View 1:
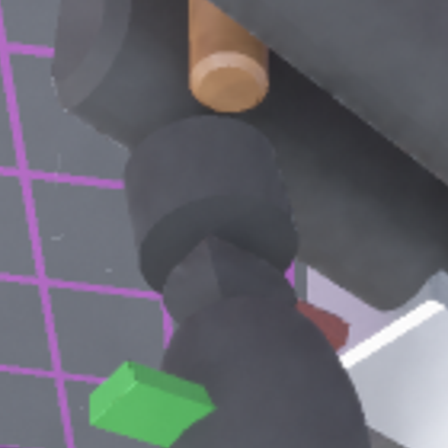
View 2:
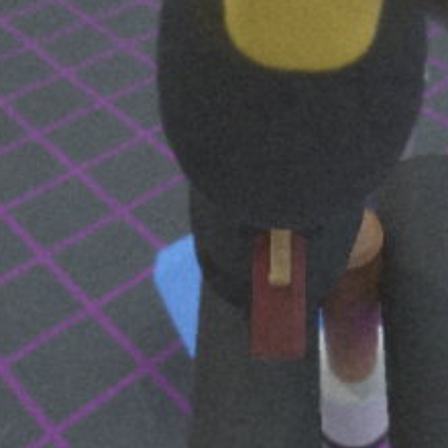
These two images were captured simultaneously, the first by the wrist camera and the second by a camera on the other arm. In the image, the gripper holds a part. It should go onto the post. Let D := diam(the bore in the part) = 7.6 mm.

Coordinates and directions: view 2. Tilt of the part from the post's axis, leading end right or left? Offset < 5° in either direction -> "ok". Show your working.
Leading end at [273, 238]
30 mm back along its center line: [290, 75]
If it were straight, that would be at [230, 31]
The difference has a component of 55.0 px right
At about 15.75 px/mm, that's 55.0 / 15.75 = 3.5 mm
Its tail end leans asin(3.5 / 30) = 7° that way, so its leading end points left
So: left
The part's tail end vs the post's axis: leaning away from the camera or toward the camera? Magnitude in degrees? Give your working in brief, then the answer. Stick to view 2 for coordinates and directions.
Leading end at [273, 238]
30 mm back along its center line: [290, 75]
If it were straight, that would be at [230, 31]
The difference has a component of 46.1 px toward the camera
At about 12.13 px/mm, that's 46.1 / 12.13 = 3.8 mm
Its tail end leans asin(3.8 / 30) = 7° that way, so its leading end points away from the camera
So: toward, 7°
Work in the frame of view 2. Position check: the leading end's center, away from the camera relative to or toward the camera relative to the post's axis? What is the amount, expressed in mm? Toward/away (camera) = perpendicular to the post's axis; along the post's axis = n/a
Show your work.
View 2: leading end at [273, 238], post at [347, 231]
View 1: leading end at [200, 174], post at [229, 89]
Let g be the gap along the axis, d the offset away from view 2's camera, and s the offset to the right in view 2
s ≈ -7.2 mm
In view 2 it looks -0.3 mm out along the axis: 0.45 g + 0.89 d + 0.09 s = -0.3
In view 1 it looks 7.6 mm out along the axis: 0.69 g - 0.42 d - 0.59 s = 7.6
Solving: g = 3.9 mm, d = -1.6 mm
So: toward, 1.6 mm
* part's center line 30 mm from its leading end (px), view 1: [263, 434]
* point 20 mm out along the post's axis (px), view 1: [232, 261]
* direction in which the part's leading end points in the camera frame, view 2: [-0.12, 0.46, 0.88]
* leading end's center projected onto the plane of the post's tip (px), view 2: [277, 255]
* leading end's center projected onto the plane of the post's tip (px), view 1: [200, 143]
